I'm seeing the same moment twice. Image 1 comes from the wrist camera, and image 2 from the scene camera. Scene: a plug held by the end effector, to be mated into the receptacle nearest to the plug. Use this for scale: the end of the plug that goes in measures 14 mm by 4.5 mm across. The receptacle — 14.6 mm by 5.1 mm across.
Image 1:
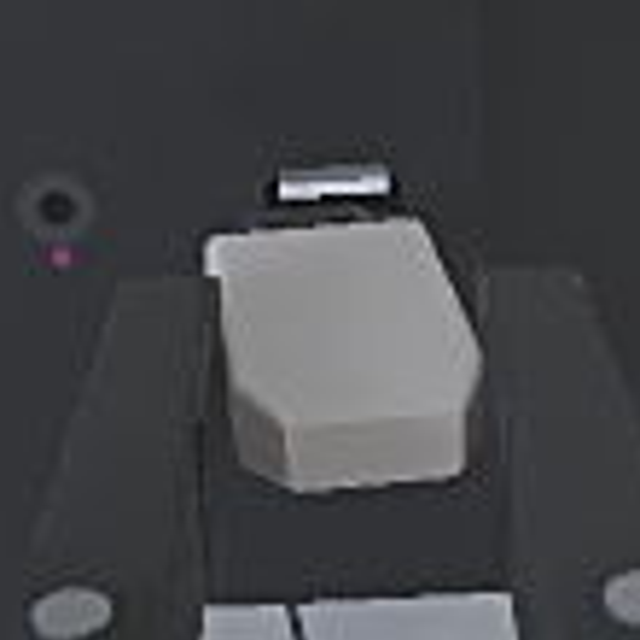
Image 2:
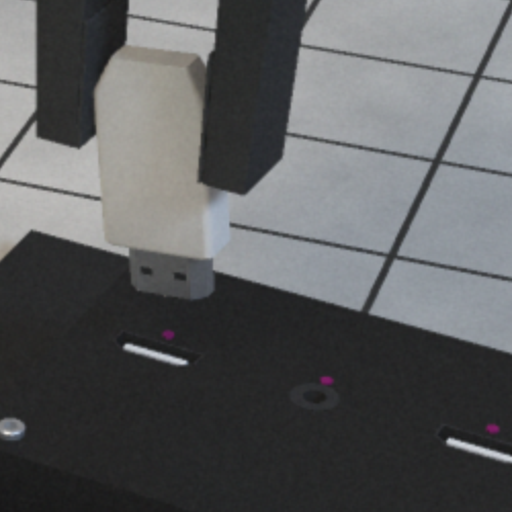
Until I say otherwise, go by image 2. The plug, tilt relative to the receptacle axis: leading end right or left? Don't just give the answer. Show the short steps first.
Leading end at (170, 290)
30 mm back along its center line: (159, 127)
If it were straight, that would be at (183, 131)
The difference has a component of 23.7 px left
At about 6.23 px/mm, that's 23.7 / 6.23 = 3.8 mm
Its tail end leans asin(3.8 / 30) = 7° that way, so its leading end points right
Answer: Right
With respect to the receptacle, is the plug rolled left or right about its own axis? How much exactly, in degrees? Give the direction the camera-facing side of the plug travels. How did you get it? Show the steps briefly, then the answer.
Across its leading end, its midline runs from (132, 283) to (208, 296)
Matched to the receptacle, that would run from (132, 284) to (209, 296)
So it's rolled about 2° left
Answer: Left, 2 degrees
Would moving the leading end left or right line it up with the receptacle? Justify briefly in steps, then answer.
Leading end at (170, 290), receptacle at (155, 350)
Gap along the axis ≈ 14.0 mm
Pushed straight in, it lands at (164, 360)
Its miss has a component of 9.9 px right
Scale that way ≈ 5.94 px/mm
Offset = 9.9 / 5.94 = 1.7 mm
Answer: Left
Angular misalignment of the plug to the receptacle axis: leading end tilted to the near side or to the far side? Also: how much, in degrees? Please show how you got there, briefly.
If it were straight, the plug would be seen about 59° from end-on
It's seen about 62° from end-on
Its tail end leans 62 - 59 = 3° to the far side, so its leading end points to the near side
Answer: Near side, 3 degrees
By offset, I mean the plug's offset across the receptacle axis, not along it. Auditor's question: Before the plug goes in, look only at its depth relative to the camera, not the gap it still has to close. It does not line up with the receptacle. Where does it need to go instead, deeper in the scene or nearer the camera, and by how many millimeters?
Deeper in the scene, 3.1 mm
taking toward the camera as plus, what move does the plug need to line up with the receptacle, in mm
-3.1 mm
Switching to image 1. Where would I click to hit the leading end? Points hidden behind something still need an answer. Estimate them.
(303, 227)
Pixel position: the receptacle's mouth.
(332, 191)
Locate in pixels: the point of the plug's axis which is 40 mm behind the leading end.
(370, 435)
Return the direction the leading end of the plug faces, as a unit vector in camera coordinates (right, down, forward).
[-0.14, -0.48, 0.87]
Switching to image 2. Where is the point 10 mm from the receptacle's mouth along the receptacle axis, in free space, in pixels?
(159, 300)
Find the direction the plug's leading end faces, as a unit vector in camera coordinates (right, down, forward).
[0.12, 0.87, 0.47]
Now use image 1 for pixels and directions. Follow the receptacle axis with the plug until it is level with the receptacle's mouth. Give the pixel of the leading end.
(304, 172)
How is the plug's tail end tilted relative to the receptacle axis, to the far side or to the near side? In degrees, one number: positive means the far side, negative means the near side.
0
